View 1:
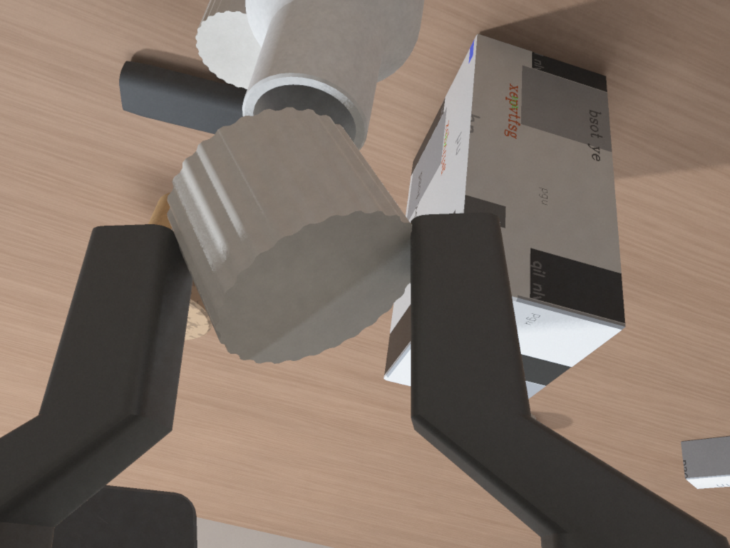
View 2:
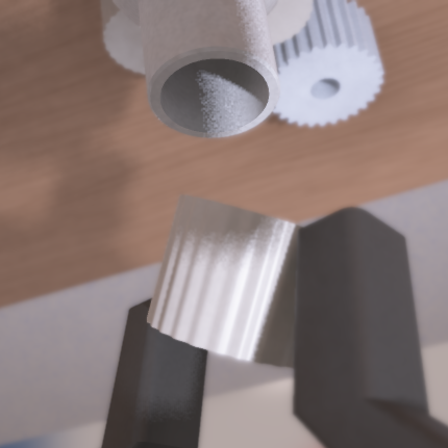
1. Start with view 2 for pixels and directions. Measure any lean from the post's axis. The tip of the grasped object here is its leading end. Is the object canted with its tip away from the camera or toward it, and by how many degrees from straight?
Tip toward the camera, 25.4°
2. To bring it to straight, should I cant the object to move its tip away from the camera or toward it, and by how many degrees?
Tip away from the camera, 25.4°
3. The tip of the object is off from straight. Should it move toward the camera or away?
away
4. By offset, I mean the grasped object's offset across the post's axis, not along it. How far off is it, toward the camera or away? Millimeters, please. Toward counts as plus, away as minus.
-4 mm
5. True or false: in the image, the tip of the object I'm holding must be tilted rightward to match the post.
False
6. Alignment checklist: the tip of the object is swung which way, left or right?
right
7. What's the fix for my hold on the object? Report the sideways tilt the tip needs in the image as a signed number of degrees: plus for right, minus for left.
-24.4°
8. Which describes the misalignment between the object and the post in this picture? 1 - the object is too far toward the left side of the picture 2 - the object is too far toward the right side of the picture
2
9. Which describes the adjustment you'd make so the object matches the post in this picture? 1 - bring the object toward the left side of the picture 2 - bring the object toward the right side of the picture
1
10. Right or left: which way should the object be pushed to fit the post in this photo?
It should be pushed to the left.
